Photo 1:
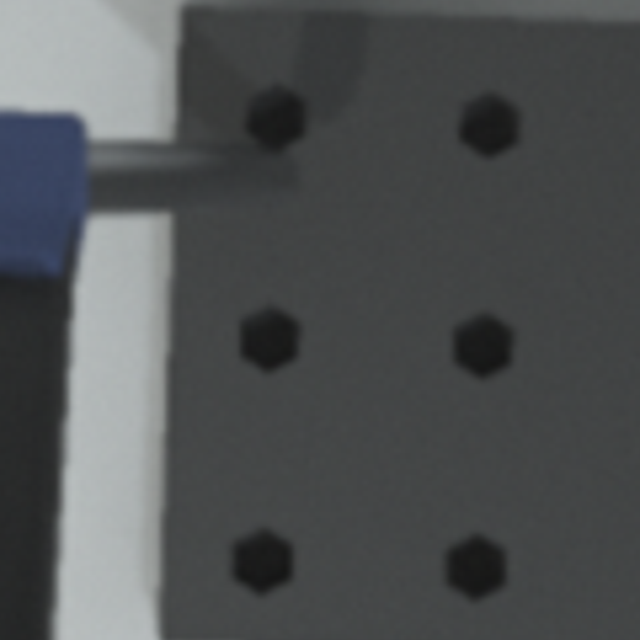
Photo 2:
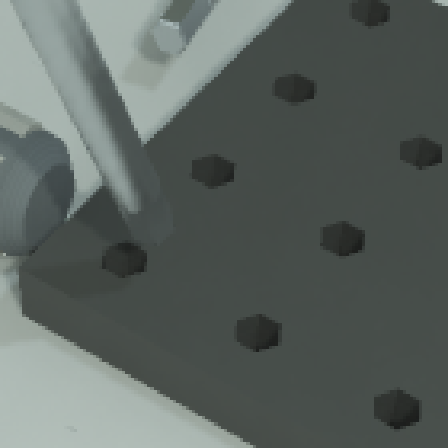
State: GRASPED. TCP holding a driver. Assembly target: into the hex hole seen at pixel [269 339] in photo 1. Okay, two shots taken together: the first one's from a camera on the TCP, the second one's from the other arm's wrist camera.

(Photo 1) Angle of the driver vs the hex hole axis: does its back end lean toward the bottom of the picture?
No

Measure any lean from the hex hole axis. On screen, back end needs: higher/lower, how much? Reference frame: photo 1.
Lower, 2°
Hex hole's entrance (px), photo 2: (257, 332)
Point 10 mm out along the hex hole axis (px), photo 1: (276, 349)

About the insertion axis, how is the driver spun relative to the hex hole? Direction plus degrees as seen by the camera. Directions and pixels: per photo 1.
CCW 12°

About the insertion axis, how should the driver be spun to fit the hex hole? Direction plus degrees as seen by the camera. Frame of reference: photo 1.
CW 12°
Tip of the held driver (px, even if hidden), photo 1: (273, 176)
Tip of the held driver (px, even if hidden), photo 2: (153, 226)
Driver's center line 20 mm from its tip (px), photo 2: (115, 148)

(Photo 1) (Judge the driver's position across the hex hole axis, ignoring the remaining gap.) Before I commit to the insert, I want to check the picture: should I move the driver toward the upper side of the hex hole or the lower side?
Move it toward the lower side in the picture.

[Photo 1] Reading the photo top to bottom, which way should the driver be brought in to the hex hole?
Toward the bottom
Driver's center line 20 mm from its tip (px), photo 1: (207, 177)

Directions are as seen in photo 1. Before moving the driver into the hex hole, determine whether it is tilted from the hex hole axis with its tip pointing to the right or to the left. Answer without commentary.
Right

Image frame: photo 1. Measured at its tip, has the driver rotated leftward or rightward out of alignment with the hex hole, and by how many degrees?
Rightward, 23°
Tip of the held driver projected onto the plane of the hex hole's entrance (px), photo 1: (266, 172)
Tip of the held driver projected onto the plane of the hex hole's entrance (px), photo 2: (153, 281)
